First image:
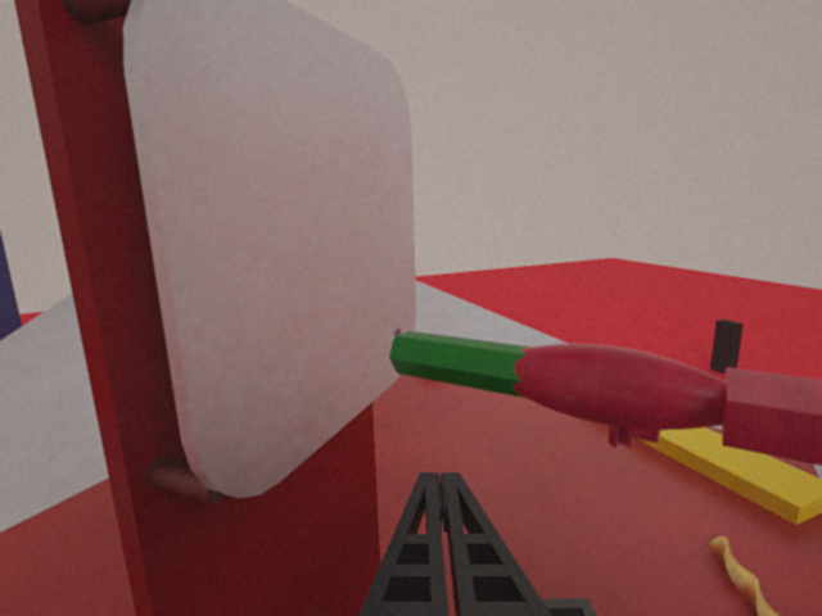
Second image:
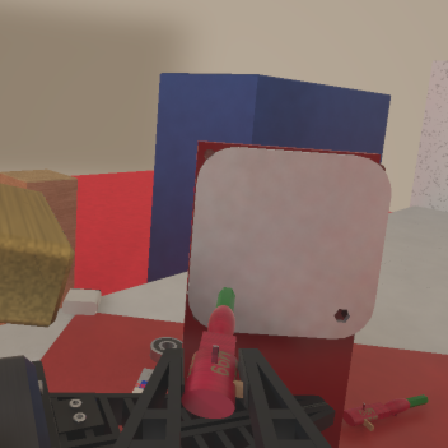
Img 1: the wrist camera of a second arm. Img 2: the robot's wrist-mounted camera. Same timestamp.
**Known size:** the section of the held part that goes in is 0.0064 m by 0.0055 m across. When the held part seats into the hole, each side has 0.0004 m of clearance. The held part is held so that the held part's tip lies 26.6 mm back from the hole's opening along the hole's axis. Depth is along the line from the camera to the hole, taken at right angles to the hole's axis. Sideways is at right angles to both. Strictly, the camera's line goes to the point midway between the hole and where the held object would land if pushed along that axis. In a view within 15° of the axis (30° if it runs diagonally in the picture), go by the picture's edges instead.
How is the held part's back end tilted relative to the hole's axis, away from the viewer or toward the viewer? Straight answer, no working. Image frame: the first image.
Toward
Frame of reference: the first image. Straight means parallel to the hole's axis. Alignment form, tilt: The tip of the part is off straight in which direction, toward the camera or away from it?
The tip is off straight by 9° away from the camera.
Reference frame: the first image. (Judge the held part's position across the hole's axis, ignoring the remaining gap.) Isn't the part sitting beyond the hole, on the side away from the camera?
No
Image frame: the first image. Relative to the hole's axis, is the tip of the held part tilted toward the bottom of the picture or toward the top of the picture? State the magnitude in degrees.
2° up
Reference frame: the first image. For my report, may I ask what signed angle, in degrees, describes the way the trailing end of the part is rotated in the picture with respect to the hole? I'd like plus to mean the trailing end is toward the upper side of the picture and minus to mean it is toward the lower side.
-2°
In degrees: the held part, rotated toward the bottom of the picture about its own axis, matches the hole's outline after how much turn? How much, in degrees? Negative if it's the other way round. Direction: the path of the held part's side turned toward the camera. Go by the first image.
1
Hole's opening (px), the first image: (397, 340)
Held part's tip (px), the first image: (400, 351)
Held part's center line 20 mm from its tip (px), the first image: (539, 373)
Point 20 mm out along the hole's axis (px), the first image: (467, 347)
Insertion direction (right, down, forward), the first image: [-0.92, -0.07, 0.39]
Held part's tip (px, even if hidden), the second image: (227, 293)
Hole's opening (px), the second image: (342, 315)
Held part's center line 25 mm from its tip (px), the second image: (222, 321)
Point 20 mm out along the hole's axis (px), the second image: (358, 338)
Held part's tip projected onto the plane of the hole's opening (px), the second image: (221, 269)
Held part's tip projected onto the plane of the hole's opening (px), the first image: (251, 334)
